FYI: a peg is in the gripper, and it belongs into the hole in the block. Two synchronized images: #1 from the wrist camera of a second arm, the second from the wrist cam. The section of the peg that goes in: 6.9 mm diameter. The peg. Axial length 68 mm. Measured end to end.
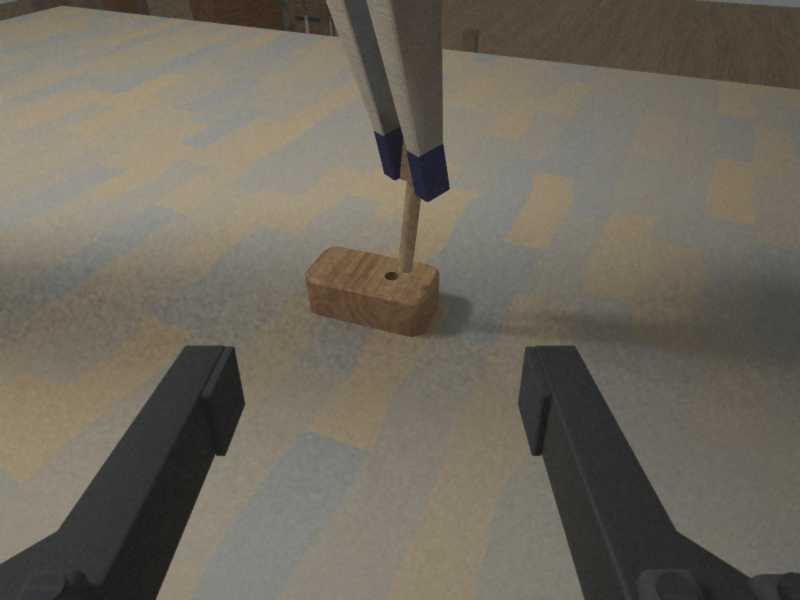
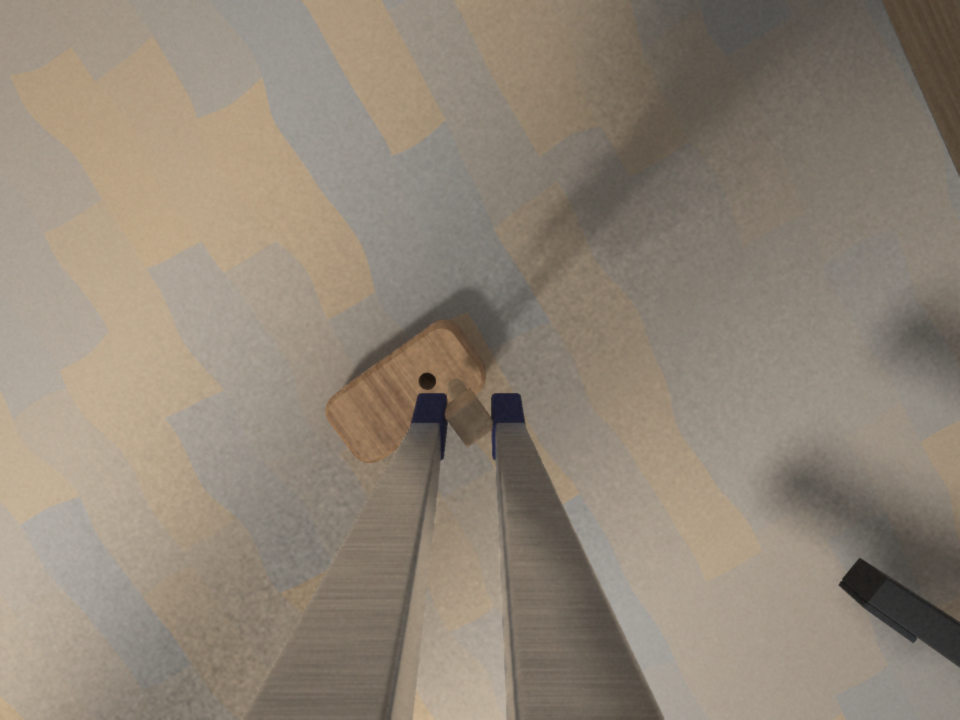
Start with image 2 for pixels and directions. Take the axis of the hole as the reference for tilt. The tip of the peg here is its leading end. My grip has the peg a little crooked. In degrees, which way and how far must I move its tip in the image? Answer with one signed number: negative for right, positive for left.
-5.9°
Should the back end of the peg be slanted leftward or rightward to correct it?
It should be slanted leftward.
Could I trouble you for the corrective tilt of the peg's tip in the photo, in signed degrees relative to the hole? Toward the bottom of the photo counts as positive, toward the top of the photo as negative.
-3.0°
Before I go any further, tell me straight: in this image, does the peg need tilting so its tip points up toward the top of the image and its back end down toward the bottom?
Yes
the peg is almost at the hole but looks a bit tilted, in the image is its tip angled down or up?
its tip is angled down.
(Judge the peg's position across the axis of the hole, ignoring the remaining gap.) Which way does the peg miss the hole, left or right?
right
